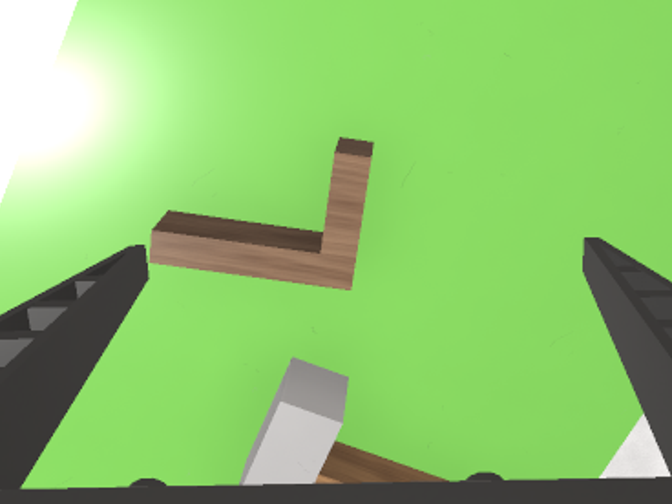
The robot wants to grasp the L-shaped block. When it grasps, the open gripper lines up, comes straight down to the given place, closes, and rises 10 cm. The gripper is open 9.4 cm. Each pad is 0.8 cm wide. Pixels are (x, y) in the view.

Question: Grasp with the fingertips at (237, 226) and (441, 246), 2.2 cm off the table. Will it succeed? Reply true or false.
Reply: false
